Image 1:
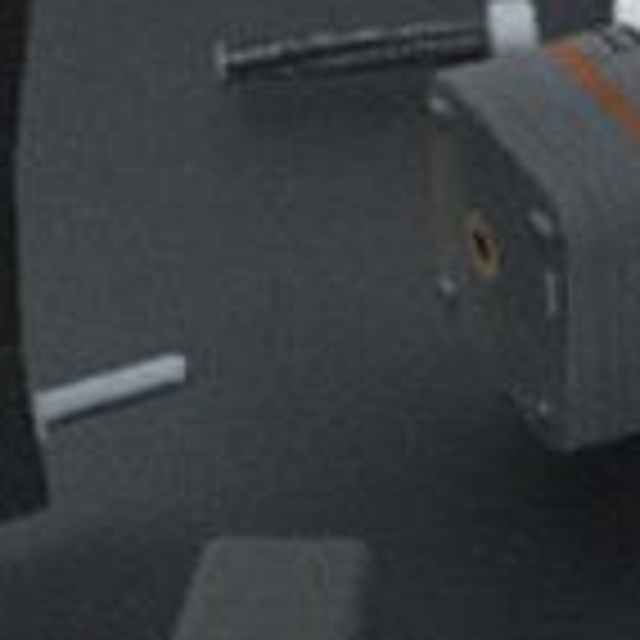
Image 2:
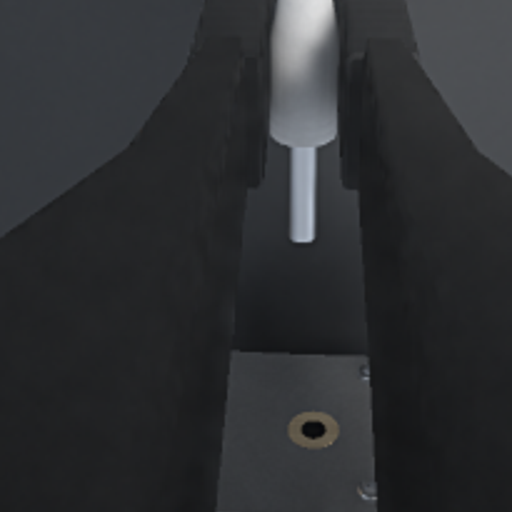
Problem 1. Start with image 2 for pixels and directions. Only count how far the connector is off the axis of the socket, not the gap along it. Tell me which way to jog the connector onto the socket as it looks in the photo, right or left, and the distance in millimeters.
Right, 2.5 millimeters

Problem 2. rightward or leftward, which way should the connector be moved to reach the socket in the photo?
rightward

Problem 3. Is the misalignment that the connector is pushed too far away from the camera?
Yes

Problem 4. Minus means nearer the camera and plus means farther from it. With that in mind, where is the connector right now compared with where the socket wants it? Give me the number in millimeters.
+3.0 mm

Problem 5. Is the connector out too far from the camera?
Yes
